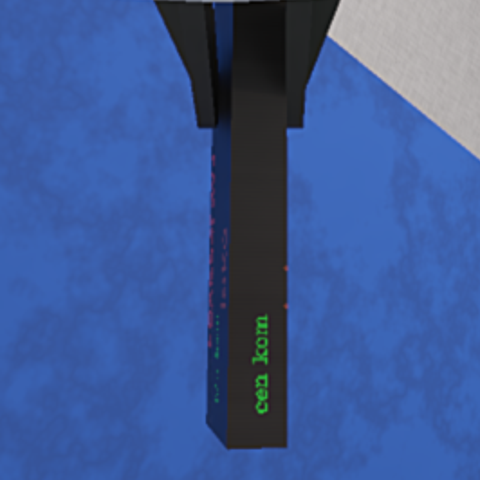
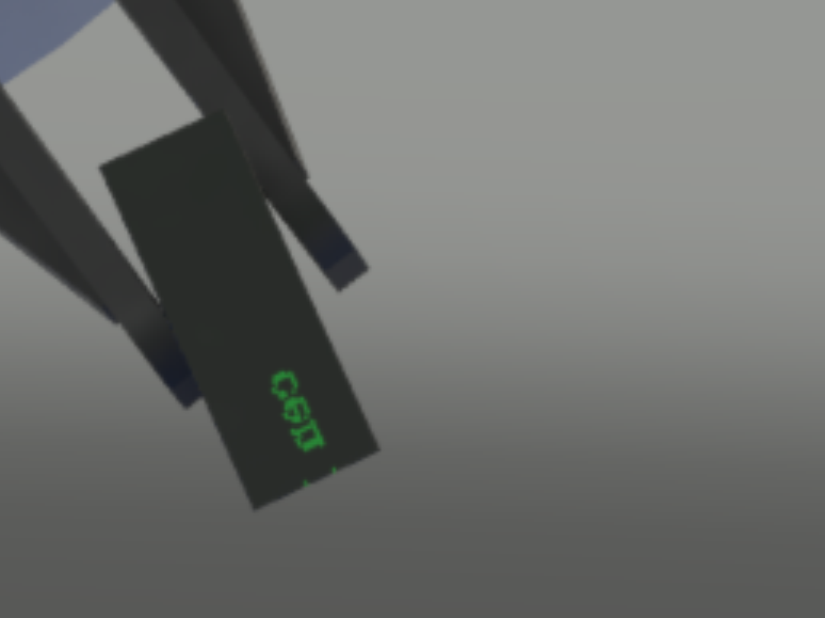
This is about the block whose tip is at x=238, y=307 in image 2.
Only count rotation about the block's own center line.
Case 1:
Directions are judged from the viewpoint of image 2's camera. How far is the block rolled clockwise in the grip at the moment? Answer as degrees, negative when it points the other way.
12
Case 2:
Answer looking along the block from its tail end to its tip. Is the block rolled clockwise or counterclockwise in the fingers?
counterclockwise
